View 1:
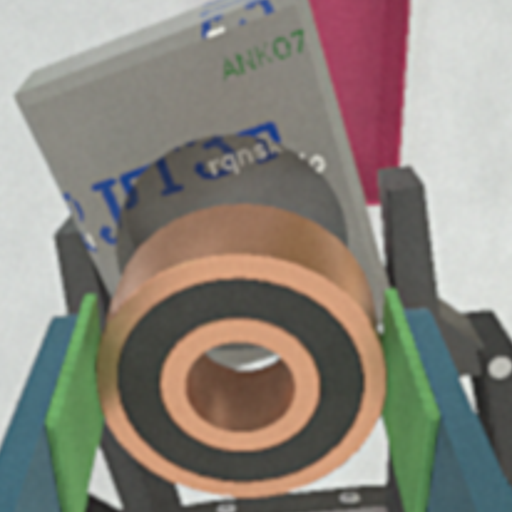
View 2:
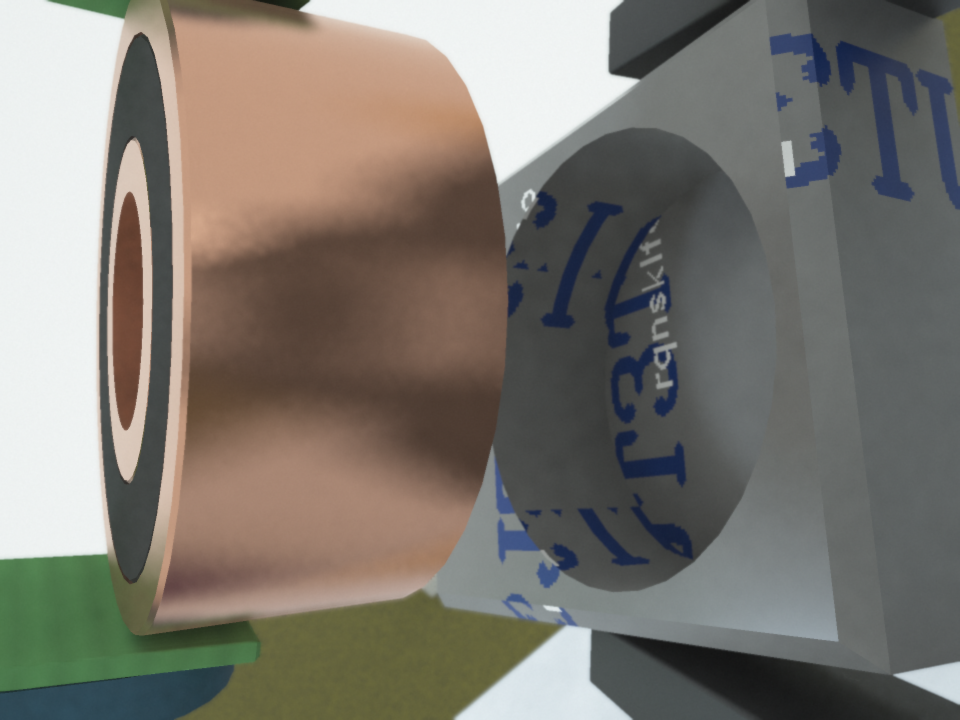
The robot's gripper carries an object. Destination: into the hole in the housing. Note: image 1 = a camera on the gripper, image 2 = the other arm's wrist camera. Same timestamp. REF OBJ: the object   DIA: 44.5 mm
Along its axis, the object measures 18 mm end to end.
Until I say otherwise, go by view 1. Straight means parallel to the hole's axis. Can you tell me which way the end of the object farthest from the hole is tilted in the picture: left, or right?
Left

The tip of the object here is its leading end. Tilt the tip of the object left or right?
Left

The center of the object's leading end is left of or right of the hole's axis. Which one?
right

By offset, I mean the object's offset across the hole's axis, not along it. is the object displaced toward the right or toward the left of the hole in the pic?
toward the right

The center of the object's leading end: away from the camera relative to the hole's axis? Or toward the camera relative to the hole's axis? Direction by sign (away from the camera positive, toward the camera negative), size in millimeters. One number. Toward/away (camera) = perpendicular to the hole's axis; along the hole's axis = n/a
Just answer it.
+3

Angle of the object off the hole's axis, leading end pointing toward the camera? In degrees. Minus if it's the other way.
+1.1

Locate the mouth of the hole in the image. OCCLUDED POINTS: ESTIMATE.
(231, 250)

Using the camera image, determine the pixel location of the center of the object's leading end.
(244, 327)

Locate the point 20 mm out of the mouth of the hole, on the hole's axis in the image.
(231, 298)

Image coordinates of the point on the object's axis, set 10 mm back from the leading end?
(241, 359)

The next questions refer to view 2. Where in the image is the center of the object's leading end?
(365, 320)

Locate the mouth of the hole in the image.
(597, 358)

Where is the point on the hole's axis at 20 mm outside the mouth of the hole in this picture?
(414, 345)

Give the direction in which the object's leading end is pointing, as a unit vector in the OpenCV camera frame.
[0.87, 0.01, 0.49]

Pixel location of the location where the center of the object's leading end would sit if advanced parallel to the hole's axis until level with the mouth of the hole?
(616, 341)

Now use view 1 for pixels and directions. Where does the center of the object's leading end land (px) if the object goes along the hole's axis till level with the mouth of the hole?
(242, 263)

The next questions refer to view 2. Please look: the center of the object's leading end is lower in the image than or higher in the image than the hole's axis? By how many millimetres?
2 mm higher
